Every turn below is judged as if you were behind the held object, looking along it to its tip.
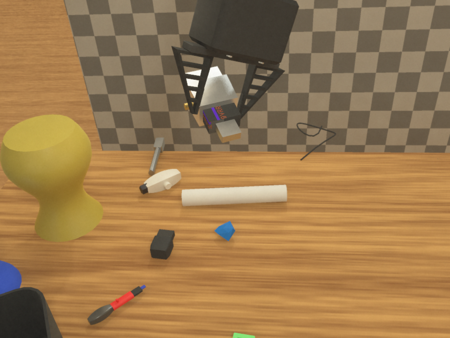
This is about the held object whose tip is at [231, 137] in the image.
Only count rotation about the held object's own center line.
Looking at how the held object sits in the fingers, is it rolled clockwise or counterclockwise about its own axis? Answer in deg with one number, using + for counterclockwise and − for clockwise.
-25
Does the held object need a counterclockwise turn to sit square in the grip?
Yes
